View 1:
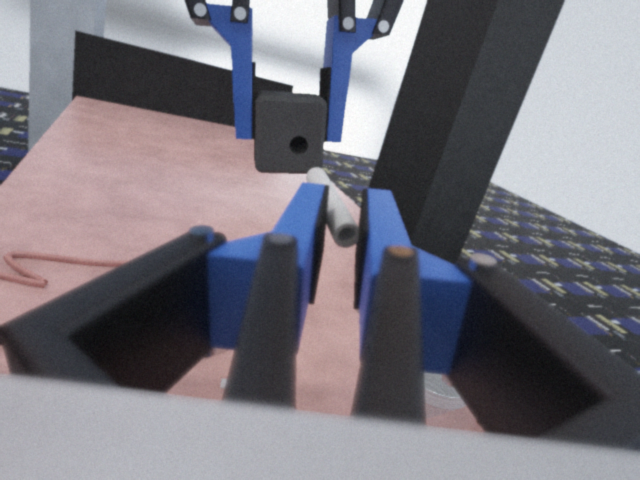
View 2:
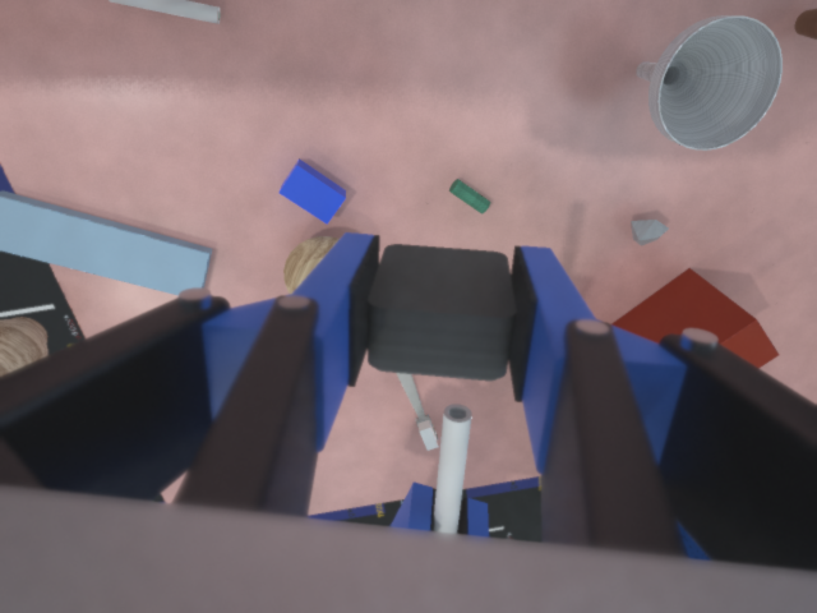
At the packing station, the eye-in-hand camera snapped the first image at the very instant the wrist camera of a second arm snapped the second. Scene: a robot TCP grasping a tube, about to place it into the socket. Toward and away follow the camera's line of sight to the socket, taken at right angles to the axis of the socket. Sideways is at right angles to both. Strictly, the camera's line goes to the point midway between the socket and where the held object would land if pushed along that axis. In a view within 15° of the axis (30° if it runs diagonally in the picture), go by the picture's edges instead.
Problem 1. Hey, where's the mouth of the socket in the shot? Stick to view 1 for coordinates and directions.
(298, 145)
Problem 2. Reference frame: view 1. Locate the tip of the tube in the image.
(316, 177)
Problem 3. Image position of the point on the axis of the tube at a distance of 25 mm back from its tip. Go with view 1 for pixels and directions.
(328, 200)
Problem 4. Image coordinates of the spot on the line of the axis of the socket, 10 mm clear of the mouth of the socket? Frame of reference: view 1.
(301, 151)
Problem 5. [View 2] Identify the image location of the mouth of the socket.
(453, 334)
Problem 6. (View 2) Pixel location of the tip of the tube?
(457, 413)
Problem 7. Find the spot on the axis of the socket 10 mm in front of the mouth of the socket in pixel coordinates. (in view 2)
(450, 367)
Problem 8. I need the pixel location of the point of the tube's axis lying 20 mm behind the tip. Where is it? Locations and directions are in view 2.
(452, 465)
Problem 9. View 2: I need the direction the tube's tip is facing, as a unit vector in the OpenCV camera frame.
[0.04, -0.87, -0.49]
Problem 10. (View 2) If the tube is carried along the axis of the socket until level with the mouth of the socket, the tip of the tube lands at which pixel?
(467, 324)
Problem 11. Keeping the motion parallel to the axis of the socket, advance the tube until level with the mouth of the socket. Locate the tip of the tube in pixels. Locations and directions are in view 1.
(305, 158)
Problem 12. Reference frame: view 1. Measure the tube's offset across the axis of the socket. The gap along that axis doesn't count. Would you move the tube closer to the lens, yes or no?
Yes
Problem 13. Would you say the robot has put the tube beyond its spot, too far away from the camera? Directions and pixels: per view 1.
Yes
